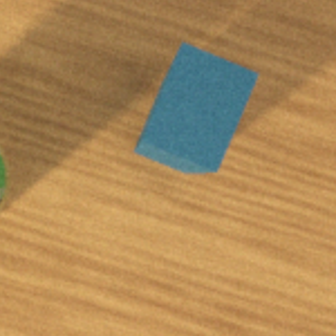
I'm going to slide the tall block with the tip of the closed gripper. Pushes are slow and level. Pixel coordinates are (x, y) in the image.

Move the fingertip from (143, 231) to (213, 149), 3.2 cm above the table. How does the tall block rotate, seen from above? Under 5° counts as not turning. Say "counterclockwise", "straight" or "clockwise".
counterclockwise
